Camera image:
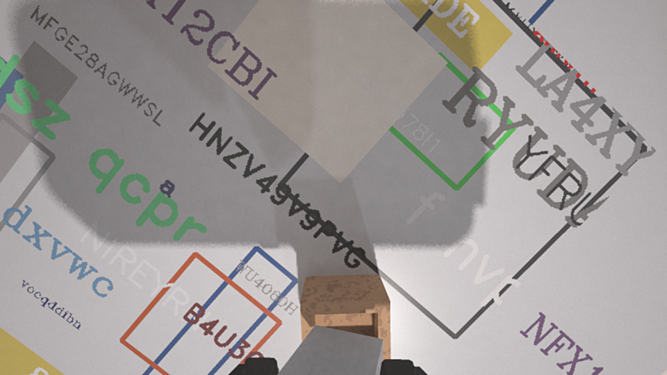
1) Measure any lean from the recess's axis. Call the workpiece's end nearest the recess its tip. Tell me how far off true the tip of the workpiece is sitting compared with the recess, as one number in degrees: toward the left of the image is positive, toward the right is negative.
-18°

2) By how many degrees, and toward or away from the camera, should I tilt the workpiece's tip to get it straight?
9 degrees, toward the camera.

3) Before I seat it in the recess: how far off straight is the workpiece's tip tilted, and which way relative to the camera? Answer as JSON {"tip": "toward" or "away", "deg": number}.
{"tip": "away", "deg": 9}

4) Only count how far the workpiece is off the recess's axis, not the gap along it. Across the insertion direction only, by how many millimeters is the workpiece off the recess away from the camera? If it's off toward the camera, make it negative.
-2 mm

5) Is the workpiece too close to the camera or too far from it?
Too close

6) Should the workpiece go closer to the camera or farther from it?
Farther

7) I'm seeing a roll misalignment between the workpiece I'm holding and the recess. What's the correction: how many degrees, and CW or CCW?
3° CCW

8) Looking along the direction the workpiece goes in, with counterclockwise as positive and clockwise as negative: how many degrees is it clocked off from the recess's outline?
-3°
